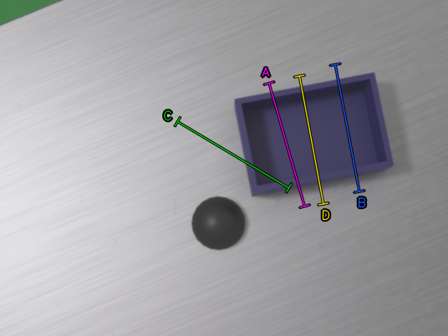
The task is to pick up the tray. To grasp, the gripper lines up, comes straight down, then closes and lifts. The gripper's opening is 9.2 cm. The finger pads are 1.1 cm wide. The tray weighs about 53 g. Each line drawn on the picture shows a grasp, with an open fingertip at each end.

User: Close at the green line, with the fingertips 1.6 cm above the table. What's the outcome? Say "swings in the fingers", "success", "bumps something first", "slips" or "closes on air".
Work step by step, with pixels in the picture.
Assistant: Open fingertips: [177, 121] and [288, 187]
Way in: a finger hits the tray at [293, 185].
Answer: bumps something first
